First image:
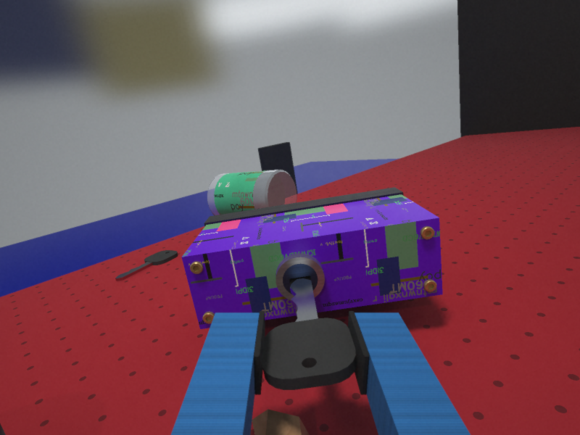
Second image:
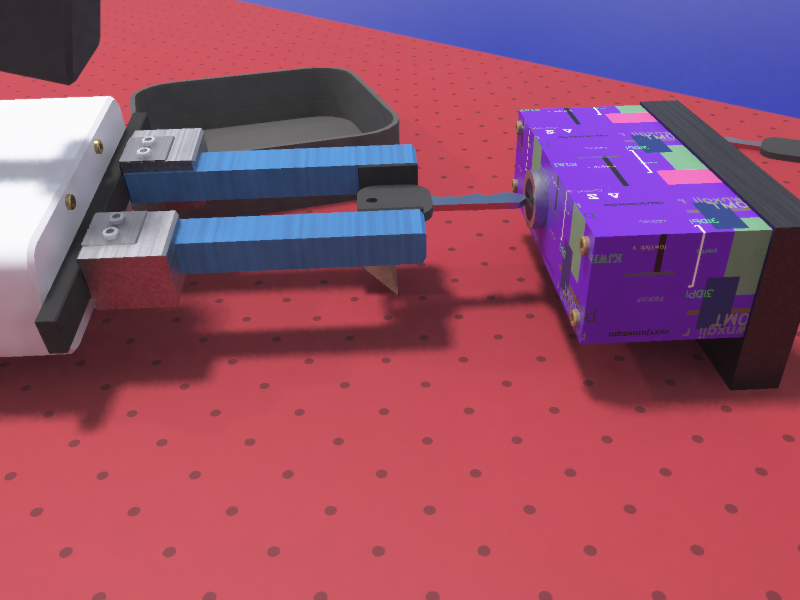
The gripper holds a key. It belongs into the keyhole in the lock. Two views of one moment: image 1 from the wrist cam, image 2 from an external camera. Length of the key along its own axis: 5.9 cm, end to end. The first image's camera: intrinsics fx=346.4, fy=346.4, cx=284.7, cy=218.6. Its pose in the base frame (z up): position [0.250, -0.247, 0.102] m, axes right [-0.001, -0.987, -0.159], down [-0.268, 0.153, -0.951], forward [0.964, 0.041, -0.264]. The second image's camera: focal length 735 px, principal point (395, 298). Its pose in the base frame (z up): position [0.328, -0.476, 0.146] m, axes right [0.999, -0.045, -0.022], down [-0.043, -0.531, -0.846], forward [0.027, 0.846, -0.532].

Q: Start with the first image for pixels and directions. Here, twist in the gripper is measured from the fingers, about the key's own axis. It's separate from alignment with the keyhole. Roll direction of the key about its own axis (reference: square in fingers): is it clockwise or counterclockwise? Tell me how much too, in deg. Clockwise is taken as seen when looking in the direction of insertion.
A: 9 degrees counterclockwise
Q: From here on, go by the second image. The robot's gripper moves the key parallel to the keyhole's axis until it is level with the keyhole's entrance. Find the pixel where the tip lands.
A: (529, 199)
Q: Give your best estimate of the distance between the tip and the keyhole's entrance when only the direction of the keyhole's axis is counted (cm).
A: 0.13
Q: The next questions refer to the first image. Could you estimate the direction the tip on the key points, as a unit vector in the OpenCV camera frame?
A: [0.00, -0.26, 0.97]
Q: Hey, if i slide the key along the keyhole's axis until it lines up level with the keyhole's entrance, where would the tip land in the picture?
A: (300, 280)
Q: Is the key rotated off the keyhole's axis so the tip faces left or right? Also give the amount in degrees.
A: 0 degrees
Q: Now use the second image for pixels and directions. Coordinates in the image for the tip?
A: (525, 199)
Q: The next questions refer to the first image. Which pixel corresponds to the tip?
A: (300, 281)
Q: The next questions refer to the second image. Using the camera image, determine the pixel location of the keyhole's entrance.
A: (529, 199)
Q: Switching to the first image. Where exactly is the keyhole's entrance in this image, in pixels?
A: (300, 280)
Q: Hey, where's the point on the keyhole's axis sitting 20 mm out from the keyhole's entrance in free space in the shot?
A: (302, 304)
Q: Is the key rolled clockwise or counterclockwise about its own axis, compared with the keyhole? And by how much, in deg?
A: 0 degrees
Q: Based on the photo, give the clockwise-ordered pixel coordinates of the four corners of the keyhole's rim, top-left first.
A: (289, 278), (310, 275), (311, 281), (290, 284)
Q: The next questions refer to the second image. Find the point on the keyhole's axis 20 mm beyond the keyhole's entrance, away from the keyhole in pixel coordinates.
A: (472, 201)
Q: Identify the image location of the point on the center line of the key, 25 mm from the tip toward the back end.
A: (453, 202)
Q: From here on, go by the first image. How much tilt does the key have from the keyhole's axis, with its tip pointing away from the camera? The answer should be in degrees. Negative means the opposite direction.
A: 1
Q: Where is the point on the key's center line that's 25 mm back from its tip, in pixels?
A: (303, 312)
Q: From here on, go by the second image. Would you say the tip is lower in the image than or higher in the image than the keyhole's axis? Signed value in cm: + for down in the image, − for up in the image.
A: 0.00
